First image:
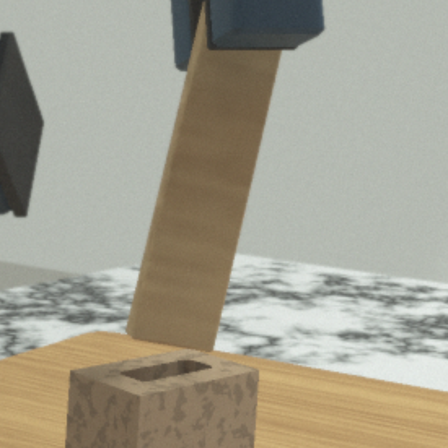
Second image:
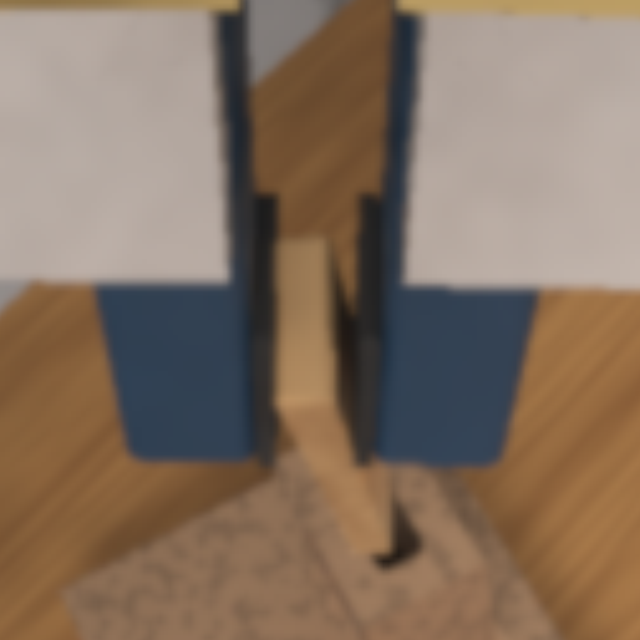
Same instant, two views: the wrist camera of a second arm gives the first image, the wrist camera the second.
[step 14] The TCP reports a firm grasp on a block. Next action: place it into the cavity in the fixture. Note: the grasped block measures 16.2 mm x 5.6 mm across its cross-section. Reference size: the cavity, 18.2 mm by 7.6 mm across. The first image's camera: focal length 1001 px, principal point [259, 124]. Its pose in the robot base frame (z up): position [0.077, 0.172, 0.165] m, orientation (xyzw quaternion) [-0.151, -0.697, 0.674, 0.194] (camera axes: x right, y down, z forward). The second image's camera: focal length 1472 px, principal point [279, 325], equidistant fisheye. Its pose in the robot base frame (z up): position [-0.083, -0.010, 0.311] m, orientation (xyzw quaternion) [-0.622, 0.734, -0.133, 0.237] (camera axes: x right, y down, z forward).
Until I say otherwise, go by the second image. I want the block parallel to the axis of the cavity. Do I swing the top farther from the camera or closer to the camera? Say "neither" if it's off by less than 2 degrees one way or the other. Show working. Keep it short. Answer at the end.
If it were straight, the block would be seen about 24° from end-on
It's seen about 13° from end-on
Its top leans 24 - 13 = 11° closer to the camera, so its tip points farther from the camera
Final answer: farther
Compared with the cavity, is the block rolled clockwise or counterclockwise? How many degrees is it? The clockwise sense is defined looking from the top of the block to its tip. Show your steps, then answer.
Across its tip, its midline runs from [355, 498] to [386, 497]
Matched to the cavity, that would run from [357, 505] to [384, 490]
So it's rolled about 27° clockwise
Final answer: 27 degrees clockwise
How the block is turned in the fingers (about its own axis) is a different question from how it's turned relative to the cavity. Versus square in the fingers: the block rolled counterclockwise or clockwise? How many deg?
2 degrees counterclockwise
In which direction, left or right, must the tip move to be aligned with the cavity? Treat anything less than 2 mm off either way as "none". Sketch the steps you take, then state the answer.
Tip at [370, 498], cavity at [375, 511]
Gap along the axis ≈ 4.9 mm
Pushed straight in, it lands at [375, 511]
Its miss has a component of 0.1 px left
Scale that way ≈ 6.92 px/mm
Offset = 0.1 / 6.92 = 0.0 mm
Final answer: none
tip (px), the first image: [168, 343]
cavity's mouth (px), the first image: [167, 369]
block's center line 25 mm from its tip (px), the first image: [199, 212]
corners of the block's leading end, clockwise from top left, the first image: [127, 334], [202, 347], [209, 352], [133, 339]
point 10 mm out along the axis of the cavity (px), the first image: [170, 316]
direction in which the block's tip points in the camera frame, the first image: [-0.22, 0.97, -0.09]
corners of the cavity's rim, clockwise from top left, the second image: [323, 474], [368, 450], [428, 549], [381, 574]
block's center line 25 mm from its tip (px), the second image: [354, 455]
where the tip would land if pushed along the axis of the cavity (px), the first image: [167, 370]
